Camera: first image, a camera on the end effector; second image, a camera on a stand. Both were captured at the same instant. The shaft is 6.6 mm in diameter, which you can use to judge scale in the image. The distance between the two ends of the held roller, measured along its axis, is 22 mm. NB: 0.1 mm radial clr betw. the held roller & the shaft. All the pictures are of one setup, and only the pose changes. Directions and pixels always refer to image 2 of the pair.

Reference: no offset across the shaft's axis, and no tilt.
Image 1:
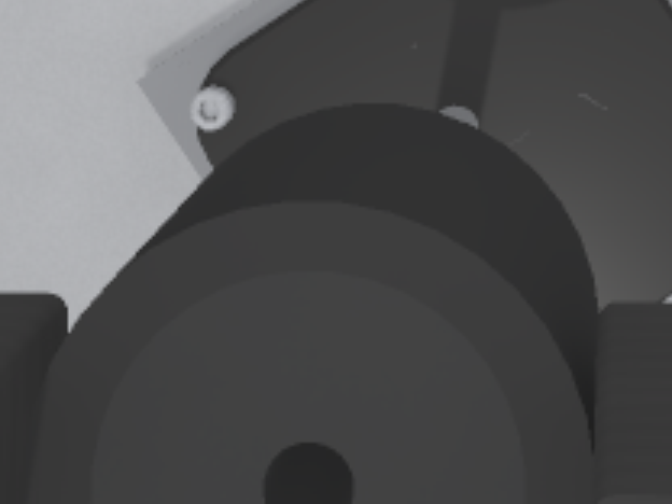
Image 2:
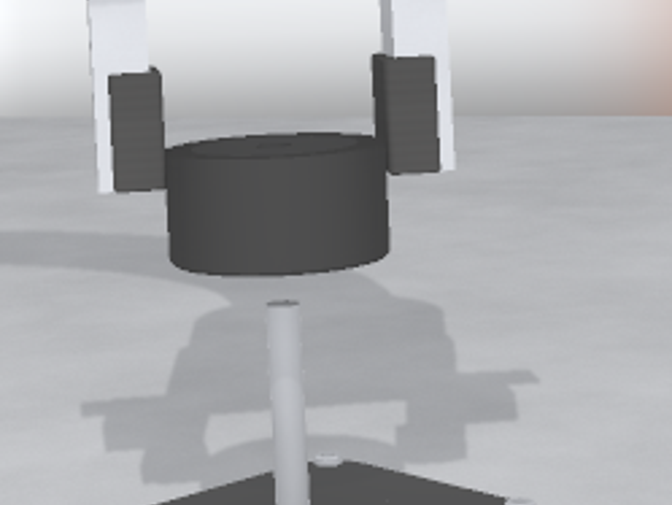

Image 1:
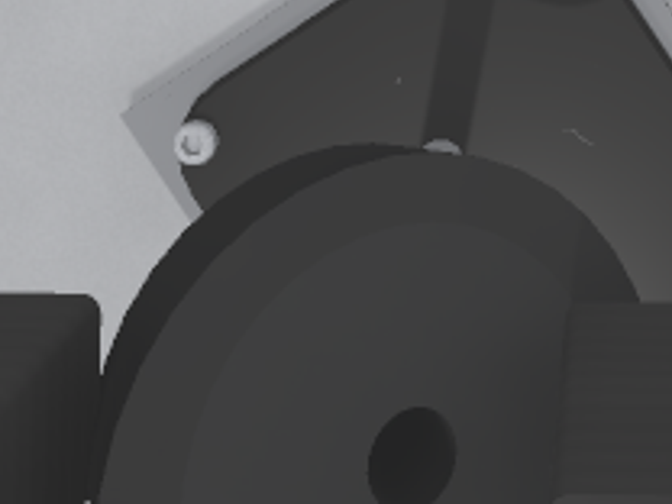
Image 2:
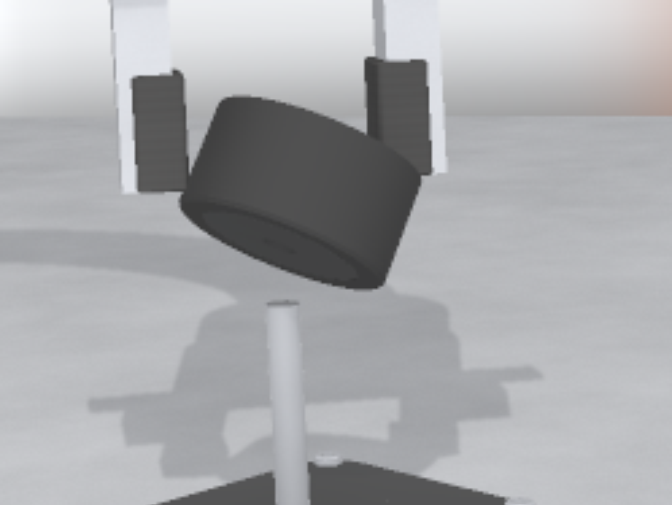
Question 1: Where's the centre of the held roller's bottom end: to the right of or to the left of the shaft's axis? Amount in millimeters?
0 mm

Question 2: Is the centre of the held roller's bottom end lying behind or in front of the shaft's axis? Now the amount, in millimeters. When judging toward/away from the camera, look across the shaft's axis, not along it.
0 mm
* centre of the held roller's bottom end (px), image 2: [279, 246]
